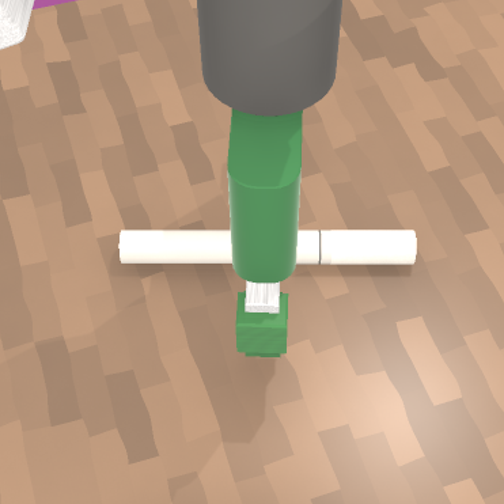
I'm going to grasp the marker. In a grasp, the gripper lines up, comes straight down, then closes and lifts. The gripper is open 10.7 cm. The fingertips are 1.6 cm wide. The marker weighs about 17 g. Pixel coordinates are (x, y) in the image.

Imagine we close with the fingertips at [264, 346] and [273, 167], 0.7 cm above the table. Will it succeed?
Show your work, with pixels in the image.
Way in: clear.
The fingers overlap it by 0.9 cm from their tips.
Width at the pads: 1.5 cm
Once gripped, the pads press on it head-on.
Weight: about 17 g
Center of mass: [268, 247], 0.1 cm horizontally from the middle of where it's gripped
The pads can hold that.
Answer: Yes
